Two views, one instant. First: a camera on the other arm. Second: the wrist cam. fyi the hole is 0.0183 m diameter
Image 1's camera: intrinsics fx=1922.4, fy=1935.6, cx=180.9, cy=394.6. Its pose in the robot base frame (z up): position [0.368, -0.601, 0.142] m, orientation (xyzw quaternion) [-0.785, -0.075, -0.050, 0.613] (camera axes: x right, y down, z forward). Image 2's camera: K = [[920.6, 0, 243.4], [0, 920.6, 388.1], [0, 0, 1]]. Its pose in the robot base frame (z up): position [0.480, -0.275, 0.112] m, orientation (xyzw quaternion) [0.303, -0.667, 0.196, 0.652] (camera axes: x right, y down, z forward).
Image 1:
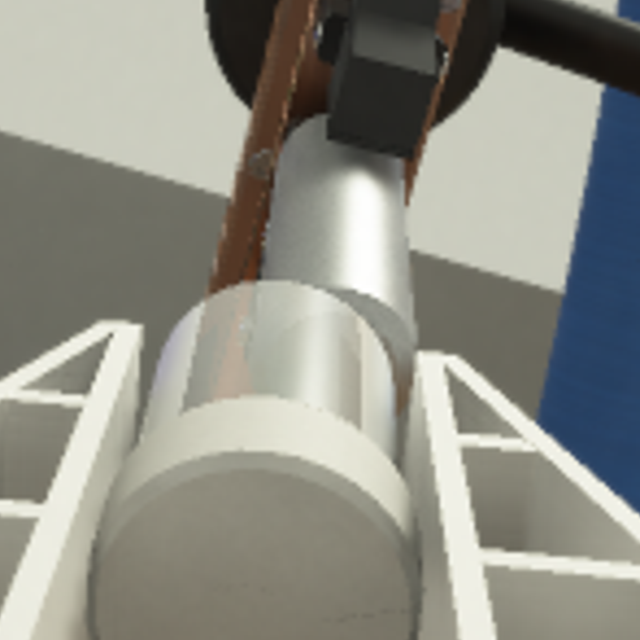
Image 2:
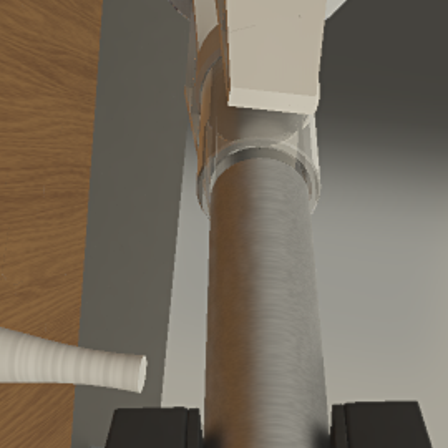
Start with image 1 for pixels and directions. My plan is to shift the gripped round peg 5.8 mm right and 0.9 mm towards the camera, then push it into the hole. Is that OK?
No. That move goes the wrong way. Shift the gripped round peg 5.8 mm left and 0.9 mm towards the camera. Then guide it straight in.
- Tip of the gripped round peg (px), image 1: (332, 373)
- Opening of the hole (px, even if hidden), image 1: (273, 392)
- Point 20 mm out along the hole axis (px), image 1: (280, 322)
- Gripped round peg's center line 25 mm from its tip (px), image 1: (335, 291)
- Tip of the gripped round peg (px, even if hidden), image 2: (259, 192)
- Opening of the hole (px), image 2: (258, 191)
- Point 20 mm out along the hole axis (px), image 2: (259, 261)
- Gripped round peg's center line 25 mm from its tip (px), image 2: (262, 288)
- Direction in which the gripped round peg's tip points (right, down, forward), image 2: [-0.01, -0.75, 0.66]
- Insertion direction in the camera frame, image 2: [0.00, -0.75, 0.66]
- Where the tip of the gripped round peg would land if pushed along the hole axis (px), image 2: (259, 165)
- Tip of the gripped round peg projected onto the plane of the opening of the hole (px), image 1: (331, 404)
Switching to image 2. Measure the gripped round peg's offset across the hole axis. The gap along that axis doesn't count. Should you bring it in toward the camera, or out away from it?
Out away from it
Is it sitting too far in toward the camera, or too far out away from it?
Too far in toward the camera
